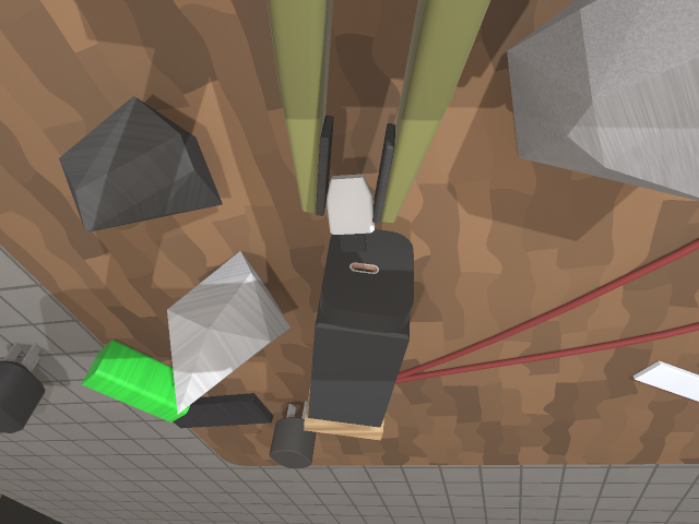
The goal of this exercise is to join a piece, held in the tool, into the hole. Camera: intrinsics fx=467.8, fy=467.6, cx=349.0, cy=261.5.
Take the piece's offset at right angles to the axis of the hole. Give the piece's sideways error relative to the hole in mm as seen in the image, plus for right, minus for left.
-4 mm
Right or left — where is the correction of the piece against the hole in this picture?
Right
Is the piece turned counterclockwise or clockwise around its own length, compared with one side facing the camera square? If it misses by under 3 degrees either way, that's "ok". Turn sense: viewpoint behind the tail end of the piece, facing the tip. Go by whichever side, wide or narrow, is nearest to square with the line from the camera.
Clockwise
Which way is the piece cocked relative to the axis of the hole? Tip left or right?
Right
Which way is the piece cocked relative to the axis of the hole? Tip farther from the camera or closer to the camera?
Closer
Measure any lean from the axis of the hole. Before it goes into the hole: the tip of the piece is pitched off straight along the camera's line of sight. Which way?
Toward the lens
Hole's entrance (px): x=364, y=268
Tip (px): x=354, y=250
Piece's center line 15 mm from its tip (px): x=350, y=207
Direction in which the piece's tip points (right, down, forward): [0.09, 0.88, 0.46]
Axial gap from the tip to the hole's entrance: 7 mm
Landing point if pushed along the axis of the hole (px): x=352, y=266
